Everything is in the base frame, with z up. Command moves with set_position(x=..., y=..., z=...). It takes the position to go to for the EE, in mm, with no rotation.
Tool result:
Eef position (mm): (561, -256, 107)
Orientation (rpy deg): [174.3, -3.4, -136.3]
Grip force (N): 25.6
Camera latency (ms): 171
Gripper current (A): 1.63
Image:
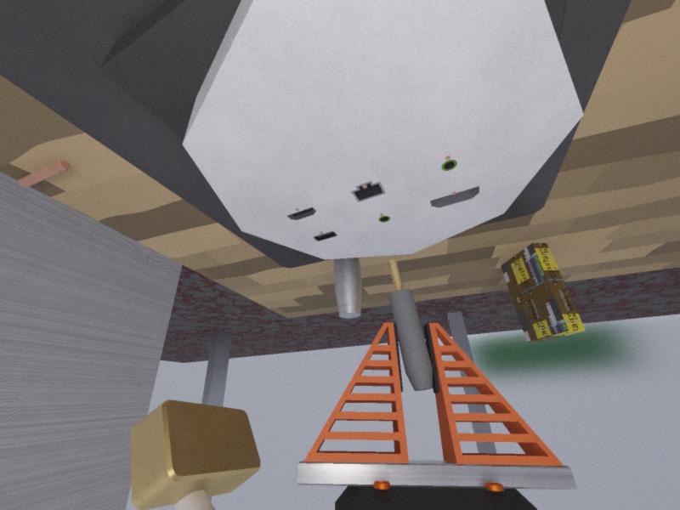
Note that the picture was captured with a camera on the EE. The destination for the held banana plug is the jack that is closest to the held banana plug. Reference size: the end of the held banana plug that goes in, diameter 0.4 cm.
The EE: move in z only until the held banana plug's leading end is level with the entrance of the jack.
set_position(x=561, y=-256, z=80)
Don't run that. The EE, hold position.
set_position(x=561, y=-256, z=107)
